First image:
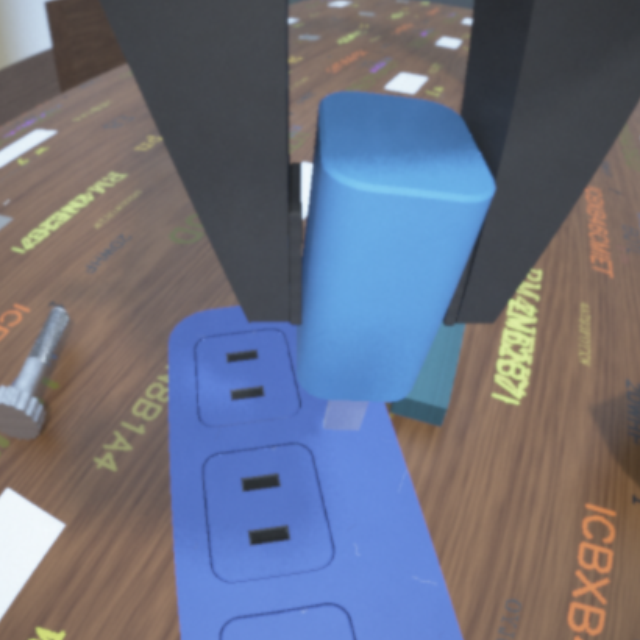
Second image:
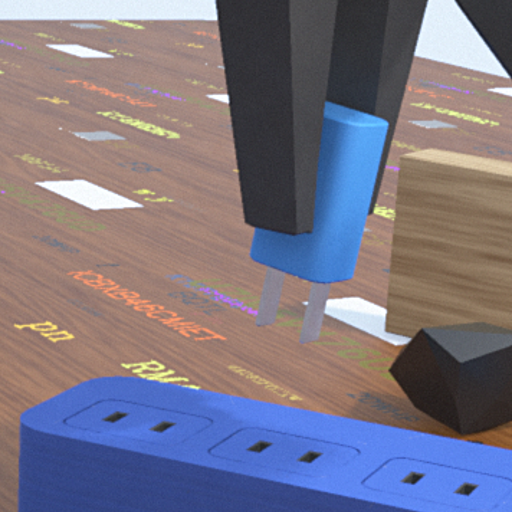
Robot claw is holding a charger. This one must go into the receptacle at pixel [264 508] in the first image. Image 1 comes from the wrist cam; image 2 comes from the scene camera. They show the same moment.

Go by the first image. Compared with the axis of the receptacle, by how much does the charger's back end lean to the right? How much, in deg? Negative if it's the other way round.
4
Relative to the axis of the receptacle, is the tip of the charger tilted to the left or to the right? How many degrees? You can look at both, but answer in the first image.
Left, 4 degrees
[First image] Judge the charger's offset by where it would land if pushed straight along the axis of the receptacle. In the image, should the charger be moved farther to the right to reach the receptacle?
No
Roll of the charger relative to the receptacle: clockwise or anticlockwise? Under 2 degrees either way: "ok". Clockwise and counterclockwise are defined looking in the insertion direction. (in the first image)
Clockwise
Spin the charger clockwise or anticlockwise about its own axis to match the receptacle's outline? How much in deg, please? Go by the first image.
Anticlockwise, 10 degrees
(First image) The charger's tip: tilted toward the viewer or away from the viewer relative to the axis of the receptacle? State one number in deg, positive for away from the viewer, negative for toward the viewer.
7
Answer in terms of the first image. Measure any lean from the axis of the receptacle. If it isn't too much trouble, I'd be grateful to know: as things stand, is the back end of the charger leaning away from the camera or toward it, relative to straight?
Toward
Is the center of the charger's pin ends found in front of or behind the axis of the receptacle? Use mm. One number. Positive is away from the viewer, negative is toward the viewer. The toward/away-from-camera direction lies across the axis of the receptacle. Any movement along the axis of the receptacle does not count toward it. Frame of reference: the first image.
11
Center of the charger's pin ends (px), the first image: [339, 397]
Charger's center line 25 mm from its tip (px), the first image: [362, 307]
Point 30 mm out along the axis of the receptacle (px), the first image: [254, 424]
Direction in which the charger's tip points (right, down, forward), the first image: [-0.07, 0.59, 0.80]
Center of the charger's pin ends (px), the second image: [286, 333]
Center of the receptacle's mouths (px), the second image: [284, 451]
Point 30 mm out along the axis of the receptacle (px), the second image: [293, 327]
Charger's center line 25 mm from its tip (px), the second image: [308, 232]
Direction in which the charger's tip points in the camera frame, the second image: [-0.21, 0.92, 0.33]
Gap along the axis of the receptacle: 23 mm
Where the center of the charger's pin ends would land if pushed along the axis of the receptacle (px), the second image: [279, 426]
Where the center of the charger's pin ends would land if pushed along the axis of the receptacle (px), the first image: [333, 463]
